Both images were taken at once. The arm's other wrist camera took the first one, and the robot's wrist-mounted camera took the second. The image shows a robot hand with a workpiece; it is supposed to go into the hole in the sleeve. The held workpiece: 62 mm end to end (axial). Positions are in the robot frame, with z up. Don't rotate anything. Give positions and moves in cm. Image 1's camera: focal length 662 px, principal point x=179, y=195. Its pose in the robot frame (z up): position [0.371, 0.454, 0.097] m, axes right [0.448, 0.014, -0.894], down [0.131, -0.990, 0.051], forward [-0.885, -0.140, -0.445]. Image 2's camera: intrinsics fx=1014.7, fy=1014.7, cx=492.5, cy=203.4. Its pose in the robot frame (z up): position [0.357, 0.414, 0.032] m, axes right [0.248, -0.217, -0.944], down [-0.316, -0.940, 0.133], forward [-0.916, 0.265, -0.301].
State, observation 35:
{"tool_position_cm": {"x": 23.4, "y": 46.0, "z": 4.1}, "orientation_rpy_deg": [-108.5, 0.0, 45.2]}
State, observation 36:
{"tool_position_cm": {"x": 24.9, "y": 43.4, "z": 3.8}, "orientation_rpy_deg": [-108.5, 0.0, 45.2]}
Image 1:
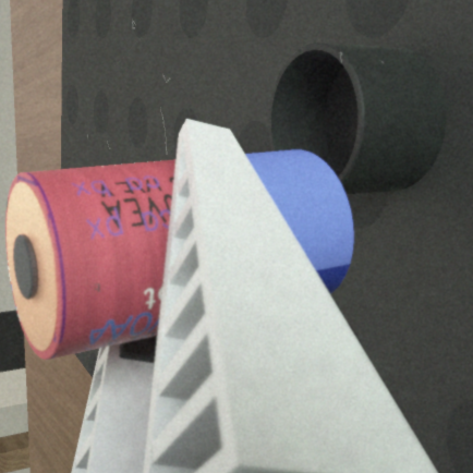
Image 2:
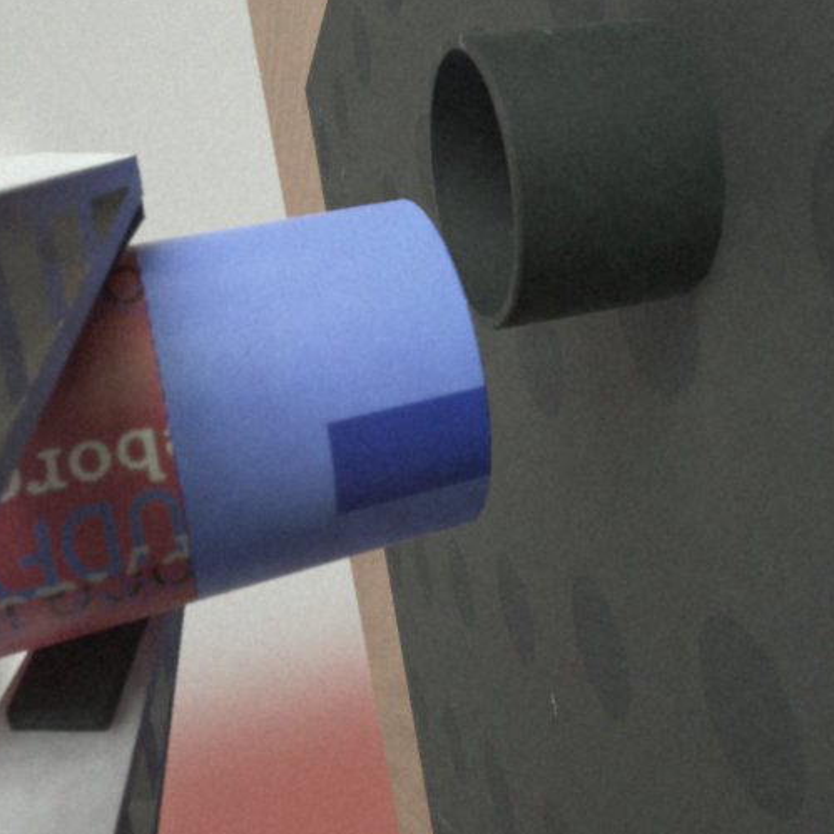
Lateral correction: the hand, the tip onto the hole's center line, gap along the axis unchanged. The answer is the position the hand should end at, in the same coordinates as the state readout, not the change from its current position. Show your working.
Now at {"x": 24.9, "y": 43.4, "z": 3.8}
Move by {"x": -1.4, "y": 2.2, "z": 0.0}
x: 24.9 - 1.4 = 23.5
y: 43.4 + 2.2 = 45.6
z: 3.8 + 0.0 = 3.8
Final answer: {"x": 23.5, "y": 45.6, "z": 3.8}
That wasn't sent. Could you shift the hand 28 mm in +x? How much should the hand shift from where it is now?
{"x": 2.8, "y": 0.0, "z": 0.0}
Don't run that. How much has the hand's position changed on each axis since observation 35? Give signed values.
{"x": 1.5, "y": -2.6, "z": -0.3}
